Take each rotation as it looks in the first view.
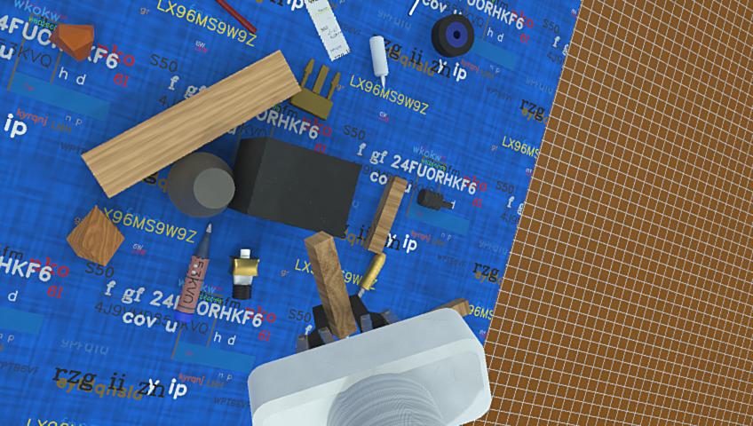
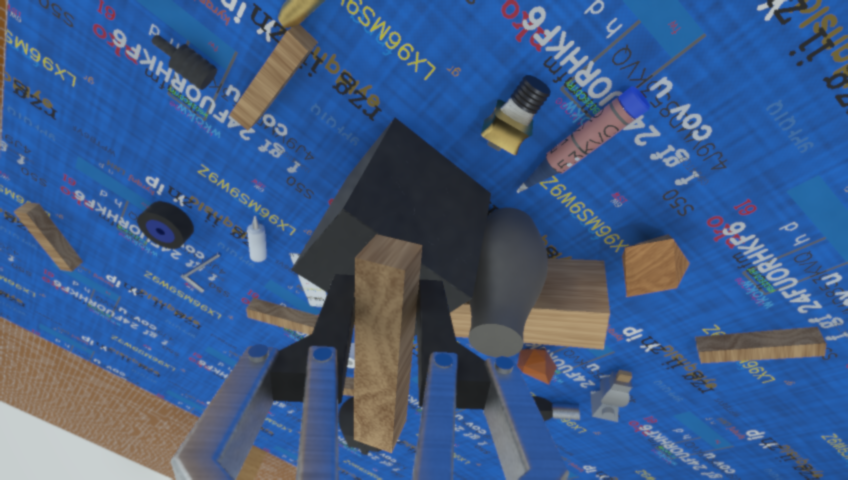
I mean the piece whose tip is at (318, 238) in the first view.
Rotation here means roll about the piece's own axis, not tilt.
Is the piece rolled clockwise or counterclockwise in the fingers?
Counterclockwise
